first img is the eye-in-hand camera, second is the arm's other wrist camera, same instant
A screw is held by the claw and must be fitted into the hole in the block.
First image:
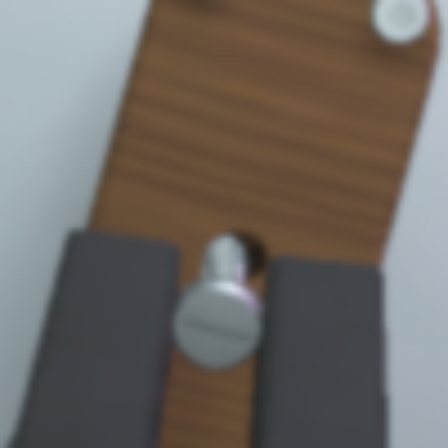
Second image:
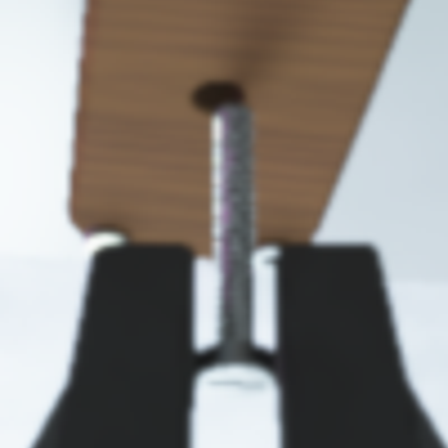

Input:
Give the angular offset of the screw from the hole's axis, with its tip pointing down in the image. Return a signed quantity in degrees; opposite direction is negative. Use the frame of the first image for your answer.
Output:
0
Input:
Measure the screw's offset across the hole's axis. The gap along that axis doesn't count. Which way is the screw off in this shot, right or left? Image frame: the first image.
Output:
It's off to the left.
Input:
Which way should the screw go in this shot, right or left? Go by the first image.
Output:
It should go right.
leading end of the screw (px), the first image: (224, 256)
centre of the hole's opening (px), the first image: (239, 259)
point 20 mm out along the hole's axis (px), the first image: (236, 301)
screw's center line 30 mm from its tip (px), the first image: (216, 325)
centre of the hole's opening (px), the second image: (219, 98)
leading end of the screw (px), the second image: (234, 113)
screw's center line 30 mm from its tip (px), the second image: (235, 378)
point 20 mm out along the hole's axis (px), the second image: (219, 266)
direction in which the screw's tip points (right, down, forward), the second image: [0.00, -0.80, 0.61]
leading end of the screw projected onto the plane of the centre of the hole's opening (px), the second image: (234, 100)
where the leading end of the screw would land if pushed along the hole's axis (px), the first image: (225, 253)
